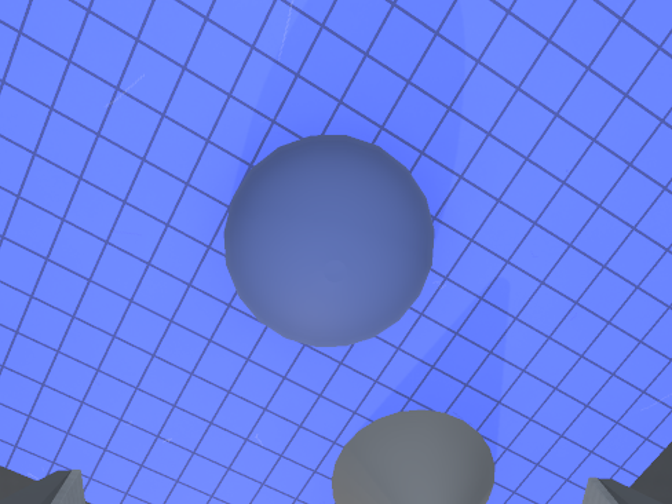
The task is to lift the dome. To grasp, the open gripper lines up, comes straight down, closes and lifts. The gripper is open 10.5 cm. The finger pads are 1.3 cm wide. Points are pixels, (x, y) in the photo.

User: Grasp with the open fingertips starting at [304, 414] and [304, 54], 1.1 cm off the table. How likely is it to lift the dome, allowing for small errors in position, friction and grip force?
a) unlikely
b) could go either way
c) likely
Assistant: c
